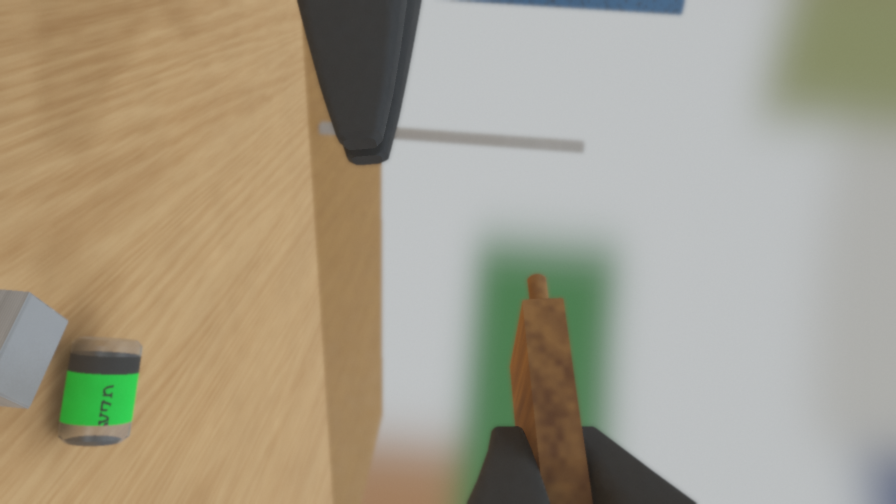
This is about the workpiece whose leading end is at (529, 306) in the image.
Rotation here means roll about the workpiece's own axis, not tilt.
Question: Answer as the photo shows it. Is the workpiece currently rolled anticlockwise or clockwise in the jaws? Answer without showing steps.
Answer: anticlockwise
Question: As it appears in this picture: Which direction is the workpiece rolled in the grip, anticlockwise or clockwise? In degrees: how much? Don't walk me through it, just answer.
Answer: anticlockwise, 2°
